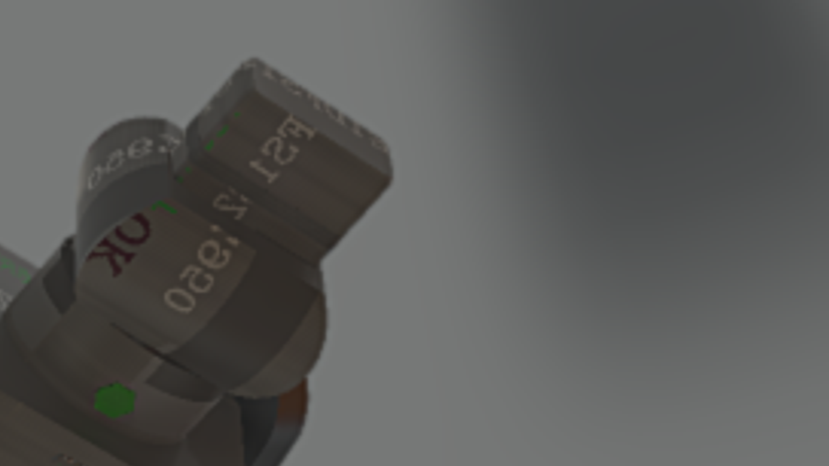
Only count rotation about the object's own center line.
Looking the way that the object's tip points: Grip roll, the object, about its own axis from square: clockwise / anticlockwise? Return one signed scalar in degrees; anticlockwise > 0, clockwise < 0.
32
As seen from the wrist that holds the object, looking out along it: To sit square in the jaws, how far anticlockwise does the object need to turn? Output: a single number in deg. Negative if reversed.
-32
